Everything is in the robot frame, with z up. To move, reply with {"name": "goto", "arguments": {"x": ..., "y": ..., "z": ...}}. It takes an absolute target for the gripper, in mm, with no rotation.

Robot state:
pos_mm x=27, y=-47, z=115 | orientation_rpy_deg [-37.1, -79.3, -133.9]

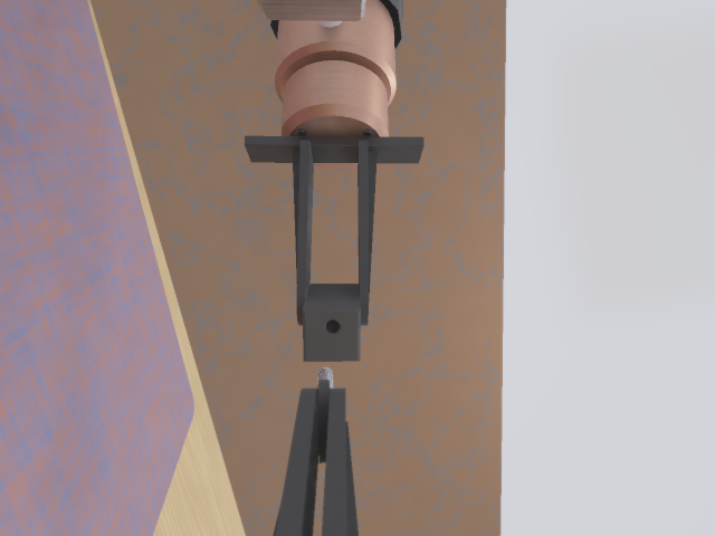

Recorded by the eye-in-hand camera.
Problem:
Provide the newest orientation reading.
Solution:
[-37.1, -79.3, -133.9]
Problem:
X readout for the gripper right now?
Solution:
27
